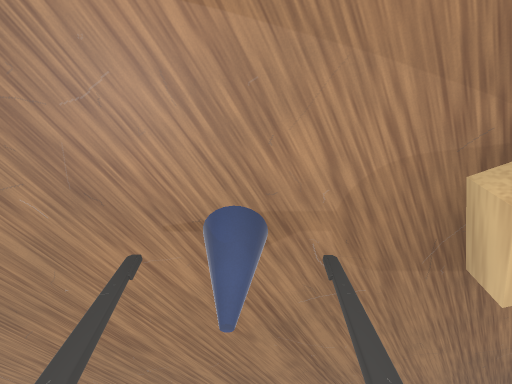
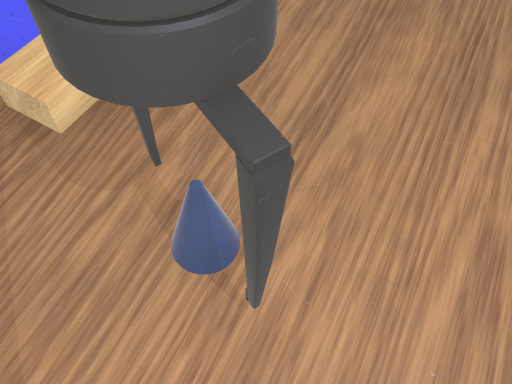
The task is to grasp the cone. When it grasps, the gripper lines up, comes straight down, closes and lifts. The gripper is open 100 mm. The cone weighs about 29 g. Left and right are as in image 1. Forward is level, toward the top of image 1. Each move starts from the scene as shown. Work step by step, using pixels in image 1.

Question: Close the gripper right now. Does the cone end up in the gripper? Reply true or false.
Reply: Open fingertips: (142, 256) and (322, 257)
Their height above the table: 22 mm
Way in: clear.
The fingers overlap it by 38 mm from their tips.
Width at the pads: 27 mm
Once gripped, the pads press on it about 15° from head-on.
Weight: about 29 g
Center of mass: (233, 253), 2 mm horizontally from the middle of where it's gripped
The pads can hold that.
Answer: true

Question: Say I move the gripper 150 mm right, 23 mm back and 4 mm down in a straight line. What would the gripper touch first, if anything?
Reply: Path of the gripper's tip: (233, 256) to (475, 275)
Height above the table: 22 mm to 18 mm
After 37 mm, a finger hits the cone at (208, 260).
Answer: The cone
